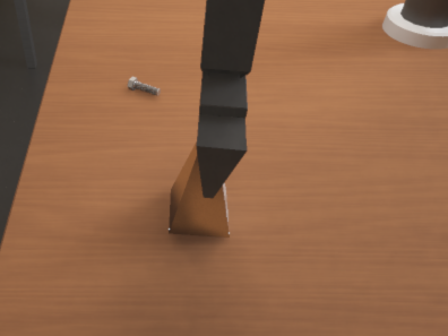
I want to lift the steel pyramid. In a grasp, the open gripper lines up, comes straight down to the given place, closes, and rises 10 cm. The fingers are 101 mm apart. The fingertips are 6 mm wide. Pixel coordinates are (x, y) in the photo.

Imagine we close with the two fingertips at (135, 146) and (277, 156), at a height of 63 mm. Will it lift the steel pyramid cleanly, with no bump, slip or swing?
Yes
